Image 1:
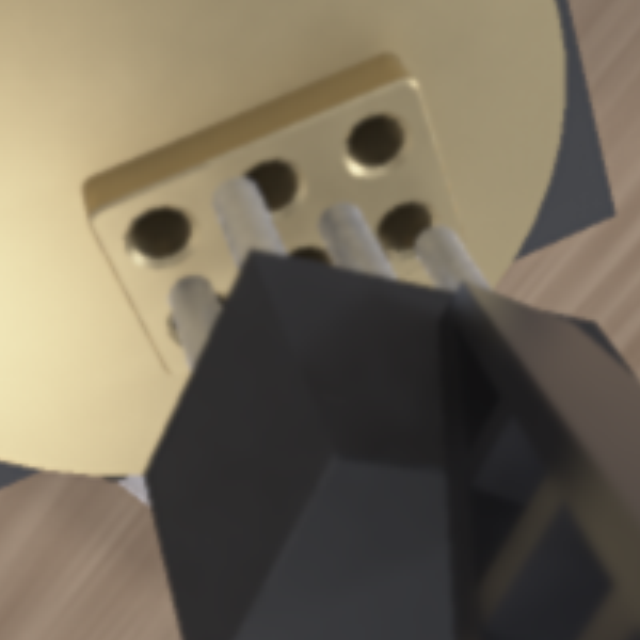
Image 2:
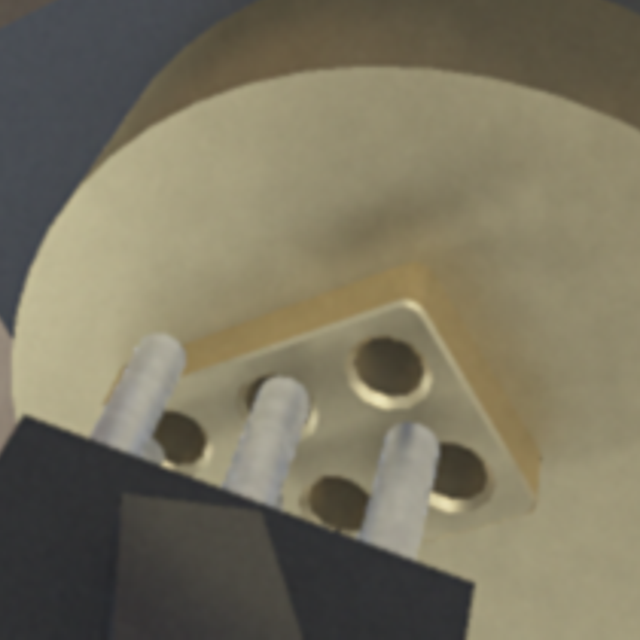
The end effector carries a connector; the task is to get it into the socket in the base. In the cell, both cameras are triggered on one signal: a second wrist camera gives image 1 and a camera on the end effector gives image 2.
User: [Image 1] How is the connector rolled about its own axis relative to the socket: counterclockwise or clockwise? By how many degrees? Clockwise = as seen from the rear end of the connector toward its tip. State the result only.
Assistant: 42° clockwise
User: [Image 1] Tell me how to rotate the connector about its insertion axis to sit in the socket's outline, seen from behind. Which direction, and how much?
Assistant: Counterclockwise, 42 degrees
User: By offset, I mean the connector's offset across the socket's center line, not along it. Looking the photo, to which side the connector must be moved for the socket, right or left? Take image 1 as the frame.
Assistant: Left
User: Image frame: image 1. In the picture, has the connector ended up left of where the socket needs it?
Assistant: No
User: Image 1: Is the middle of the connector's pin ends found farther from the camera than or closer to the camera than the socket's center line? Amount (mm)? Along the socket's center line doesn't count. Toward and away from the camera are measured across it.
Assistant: 3.7 mm farther
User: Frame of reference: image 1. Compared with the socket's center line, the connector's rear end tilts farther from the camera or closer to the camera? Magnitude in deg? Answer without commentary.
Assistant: 1° farther
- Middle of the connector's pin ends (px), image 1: x=316, y=268
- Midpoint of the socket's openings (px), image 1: x=289, y=234
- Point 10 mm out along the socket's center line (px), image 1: x=313, y=289
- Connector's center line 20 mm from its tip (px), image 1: x=375, y=391
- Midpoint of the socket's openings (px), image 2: x=308, y=459
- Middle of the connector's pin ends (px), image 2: x=272, y=449
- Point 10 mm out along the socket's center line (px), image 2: x=285, y=534
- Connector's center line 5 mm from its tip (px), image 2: x=258, y=484
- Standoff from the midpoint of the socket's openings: 2.5 mm
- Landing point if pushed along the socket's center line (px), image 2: x=277, y=432
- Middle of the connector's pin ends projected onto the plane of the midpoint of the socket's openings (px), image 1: x=310, y=255
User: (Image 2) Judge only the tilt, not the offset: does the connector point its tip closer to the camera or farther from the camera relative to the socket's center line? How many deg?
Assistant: 0°
